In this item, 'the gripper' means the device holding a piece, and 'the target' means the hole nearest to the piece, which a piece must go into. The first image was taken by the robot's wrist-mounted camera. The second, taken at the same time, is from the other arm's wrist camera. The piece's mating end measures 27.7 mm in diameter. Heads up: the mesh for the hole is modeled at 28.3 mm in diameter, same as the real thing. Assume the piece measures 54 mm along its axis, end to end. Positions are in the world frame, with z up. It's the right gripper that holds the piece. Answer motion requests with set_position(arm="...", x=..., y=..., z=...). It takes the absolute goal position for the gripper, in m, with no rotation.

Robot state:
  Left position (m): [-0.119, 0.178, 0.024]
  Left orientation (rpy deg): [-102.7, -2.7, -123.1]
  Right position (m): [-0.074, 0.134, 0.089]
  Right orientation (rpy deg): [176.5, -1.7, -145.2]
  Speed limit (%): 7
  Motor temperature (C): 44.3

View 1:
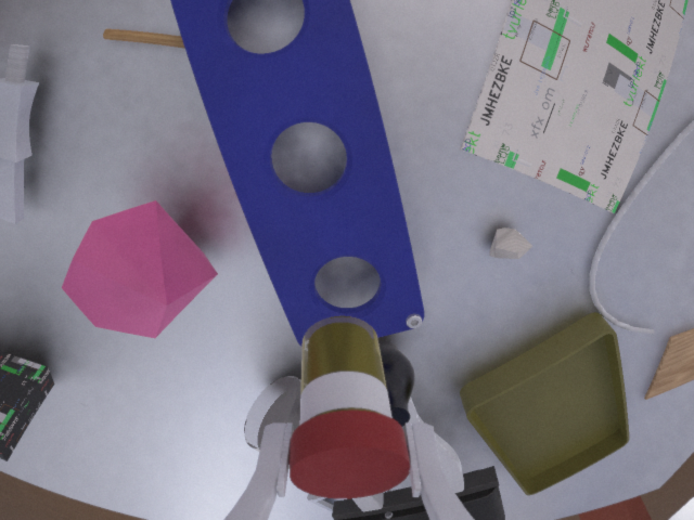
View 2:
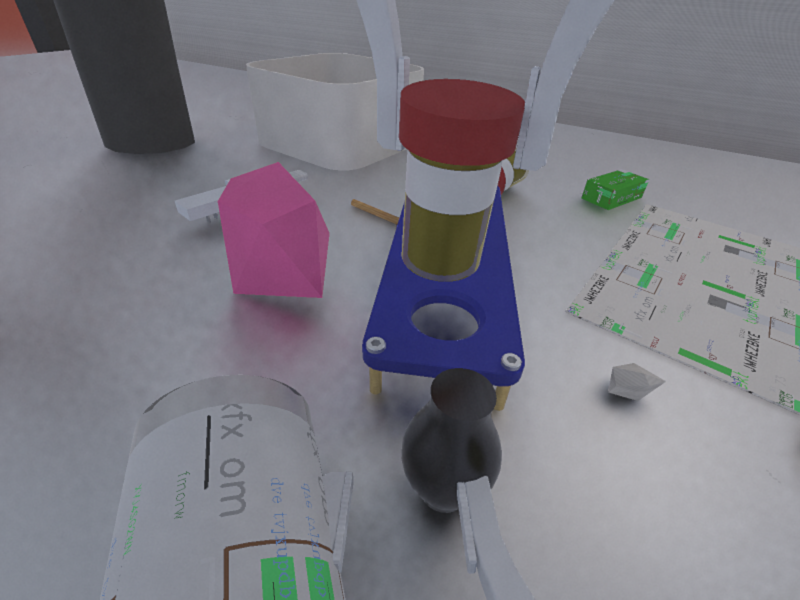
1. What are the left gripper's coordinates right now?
[-0.119, 0.178, 0.024]
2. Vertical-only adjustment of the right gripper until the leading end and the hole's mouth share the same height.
set_position(arm="right", x=-0.074, y=0.134, z=0.061)
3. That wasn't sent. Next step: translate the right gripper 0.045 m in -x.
set_position(arm="right", x=-0.119, y=0.134, z=0.089)
